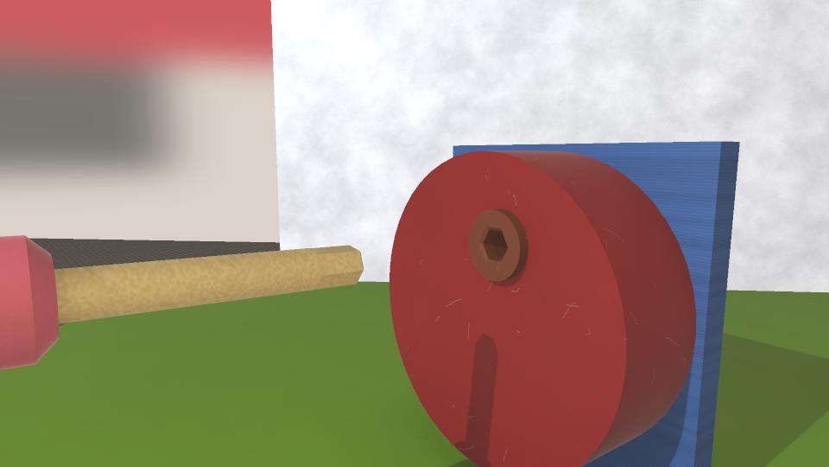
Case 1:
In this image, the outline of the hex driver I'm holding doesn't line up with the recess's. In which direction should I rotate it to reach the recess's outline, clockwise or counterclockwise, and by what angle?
Counterclockwise, 8°.

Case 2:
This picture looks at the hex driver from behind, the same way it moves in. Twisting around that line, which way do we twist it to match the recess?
Counterclockwise.

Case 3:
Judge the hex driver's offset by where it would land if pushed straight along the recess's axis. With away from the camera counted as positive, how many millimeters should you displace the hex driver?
-1 mm

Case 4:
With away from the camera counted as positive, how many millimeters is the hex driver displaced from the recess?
1 mm
